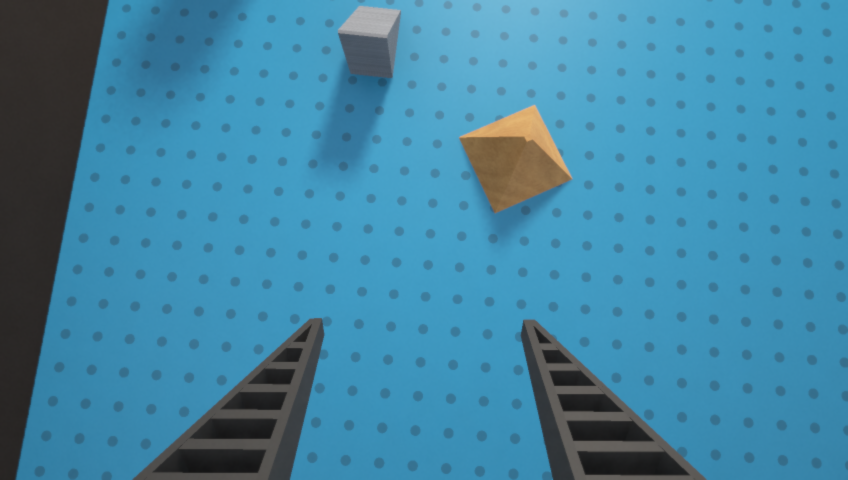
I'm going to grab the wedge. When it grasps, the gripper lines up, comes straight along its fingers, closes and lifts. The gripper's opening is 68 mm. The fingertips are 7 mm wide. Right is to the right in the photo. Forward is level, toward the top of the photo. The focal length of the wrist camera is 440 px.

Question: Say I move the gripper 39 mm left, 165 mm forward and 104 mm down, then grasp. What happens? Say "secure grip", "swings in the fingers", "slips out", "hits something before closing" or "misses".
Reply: secure grip

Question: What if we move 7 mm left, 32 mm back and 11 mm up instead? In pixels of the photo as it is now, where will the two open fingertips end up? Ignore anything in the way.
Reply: (287, 434) and (509, 435)

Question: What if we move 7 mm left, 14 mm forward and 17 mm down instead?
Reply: (315, 287) and (492, 288)
